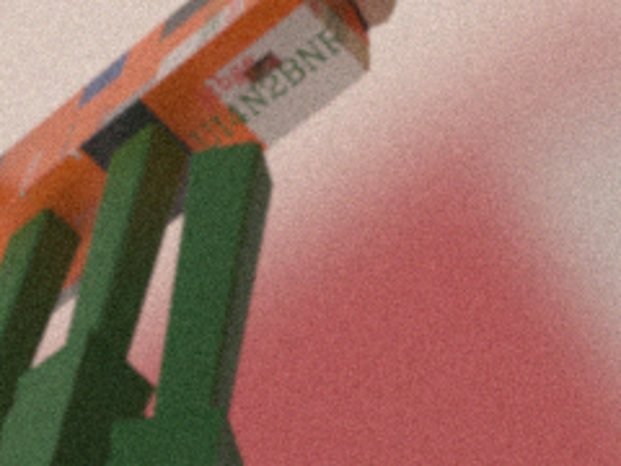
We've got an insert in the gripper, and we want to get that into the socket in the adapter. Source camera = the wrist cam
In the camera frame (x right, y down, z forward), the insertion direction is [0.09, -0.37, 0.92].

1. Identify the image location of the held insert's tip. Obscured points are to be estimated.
(237, 148)
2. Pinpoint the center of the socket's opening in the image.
(262, 68)
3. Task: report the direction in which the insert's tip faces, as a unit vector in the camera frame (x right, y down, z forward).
[0.10, -0.41, 0.91]
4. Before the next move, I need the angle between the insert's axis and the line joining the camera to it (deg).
32
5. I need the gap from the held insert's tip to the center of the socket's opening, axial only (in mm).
12
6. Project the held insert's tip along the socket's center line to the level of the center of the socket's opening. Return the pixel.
(244, 101)
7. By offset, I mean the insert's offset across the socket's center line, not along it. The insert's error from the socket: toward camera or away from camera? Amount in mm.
Away from camera, 5 mm.
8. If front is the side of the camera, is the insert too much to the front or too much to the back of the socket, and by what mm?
Too much to the back, 5 mm.
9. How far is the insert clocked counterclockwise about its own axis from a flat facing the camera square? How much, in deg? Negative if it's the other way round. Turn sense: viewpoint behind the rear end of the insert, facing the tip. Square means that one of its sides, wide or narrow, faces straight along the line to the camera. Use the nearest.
23
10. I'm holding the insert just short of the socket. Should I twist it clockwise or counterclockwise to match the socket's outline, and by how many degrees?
Counterclockwise, 28 degrees.
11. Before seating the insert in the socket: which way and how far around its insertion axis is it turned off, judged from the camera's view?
clockwise 28°
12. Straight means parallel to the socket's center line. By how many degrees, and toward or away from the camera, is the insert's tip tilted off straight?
3 degrees, toward the camera.
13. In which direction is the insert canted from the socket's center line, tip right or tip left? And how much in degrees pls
0°
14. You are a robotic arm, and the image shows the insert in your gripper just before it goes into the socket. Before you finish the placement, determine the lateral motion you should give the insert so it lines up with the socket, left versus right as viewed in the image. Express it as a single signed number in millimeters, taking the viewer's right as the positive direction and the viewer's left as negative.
+1 mm
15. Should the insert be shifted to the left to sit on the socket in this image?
No
